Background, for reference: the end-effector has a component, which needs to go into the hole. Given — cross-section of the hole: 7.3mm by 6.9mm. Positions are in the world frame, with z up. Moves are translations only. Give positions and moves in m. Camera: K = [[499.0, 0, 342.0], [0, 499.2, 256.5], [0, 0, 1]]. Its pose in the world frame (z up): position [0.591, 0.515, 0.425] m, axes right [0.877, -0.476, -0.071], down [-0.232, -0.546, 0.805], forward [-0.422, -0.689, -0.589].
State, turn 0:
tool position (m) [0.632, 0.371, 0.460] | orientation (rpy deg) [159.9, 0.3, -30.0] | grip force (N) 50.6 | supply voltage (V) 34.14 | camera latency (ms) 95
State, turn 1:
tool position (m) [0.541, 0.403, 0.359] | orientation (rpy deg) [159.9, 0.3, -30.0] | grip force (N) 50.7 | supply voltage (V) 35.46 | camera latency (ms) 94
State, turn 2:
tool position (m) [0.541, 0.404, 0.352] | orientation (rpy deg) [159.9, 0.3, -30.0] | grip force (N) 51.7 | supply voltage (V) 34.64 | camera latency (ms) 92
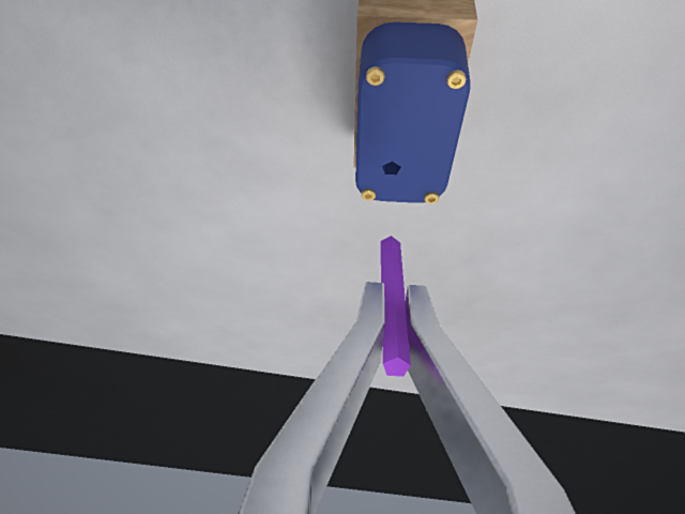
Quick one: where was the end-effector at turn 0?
[0.632, 0.371, 0.460]
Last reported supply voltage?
34.64 V
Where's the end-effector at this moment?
[0.541, 0.404, 0.352]
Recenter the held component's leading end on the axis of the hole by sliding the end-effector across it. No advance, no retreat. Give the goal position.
[0.541, 0.404, 0.352]
